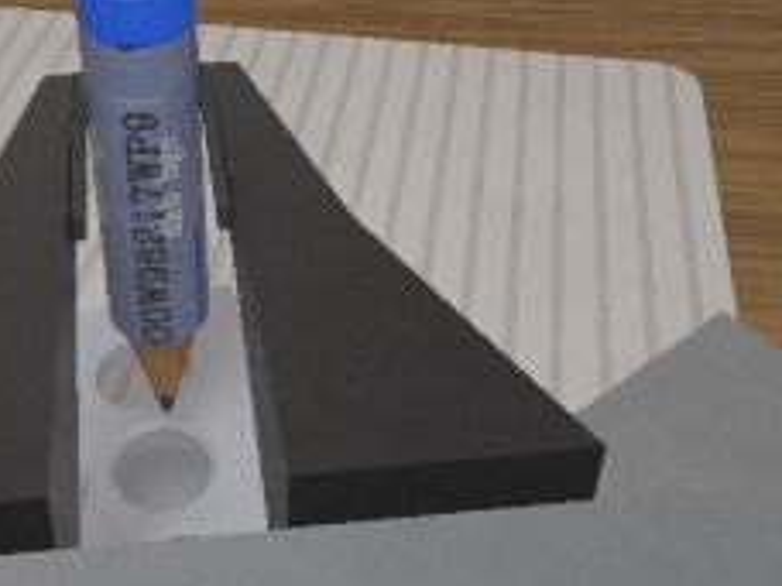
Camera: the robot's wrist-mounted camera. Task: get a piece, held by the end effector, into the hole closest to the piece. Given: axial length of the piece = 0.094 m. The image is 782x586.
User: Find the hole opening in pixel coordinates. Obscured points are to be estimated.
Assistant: (161, 463)

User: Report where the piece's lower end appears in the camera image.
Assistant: (167, 408)

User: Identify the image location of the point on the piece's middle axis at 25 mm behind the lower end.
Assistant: (159, 312)

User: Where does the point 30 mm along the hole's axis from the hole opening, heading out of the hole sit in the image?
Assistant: (148, 353)

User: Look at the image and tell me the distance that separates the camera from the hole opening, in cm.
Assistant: 23.6 cm

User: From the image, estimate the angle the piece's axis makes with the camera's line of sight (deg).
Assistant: 40°

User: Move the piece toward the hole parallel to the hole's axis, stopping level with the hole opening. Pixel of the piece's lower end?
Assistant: (172, 458)

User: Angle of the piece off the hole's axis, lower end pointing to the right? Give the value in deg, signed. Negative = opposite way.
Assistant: -1

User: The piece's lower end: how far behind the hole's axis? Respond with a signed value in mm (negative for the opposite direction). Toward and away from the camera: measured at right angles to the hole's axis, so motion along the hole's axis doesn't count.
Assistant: +0.9

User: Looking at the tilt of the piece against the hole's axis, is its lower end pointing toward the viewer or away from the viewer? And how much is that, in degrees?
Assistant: Away, 1°
